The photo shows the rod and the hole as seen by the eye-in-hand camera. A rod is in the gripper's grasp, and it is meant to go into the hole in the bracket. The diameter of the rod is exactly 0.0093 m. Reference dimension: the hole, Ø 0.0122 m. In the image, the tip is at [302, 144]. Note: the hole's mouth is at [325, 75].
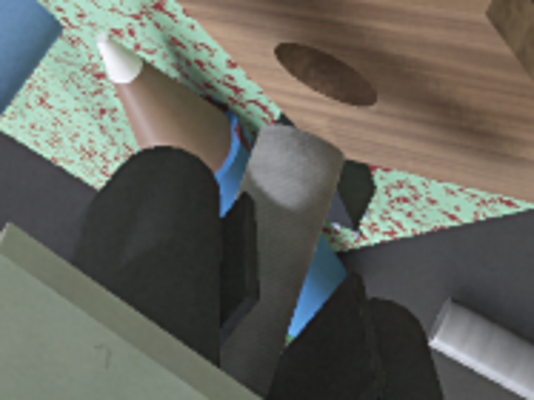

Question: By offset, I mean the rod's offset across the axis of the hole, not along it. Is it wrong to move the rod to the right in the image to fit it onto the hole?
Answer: Yes

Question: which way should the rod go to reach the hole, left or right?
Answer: left

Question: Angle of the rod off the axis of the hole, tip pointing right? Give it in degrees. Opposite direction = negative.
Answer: -8

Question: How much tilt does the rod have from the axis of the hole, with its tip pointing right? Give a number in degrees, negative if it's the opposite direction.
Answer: -8

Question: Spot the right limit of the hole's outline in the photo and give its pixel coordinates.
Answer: [376, 102]

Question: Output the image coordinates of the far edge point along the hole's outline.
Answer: [316, 92]

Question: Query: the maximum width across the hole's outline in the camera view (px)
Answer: 115

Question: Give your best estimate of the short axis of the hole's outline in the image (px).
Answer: 39

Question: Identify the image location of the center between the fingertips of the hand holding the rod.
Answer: [234, 317]

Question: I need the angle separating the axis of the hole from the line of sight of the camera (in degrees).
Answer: 70

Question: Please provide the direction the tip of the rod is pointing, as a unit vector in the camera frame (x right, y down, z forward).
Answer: [0.33, -0.82, 0.46]

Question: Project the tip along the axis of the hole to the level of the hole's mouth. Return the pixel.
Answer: [334, 83]
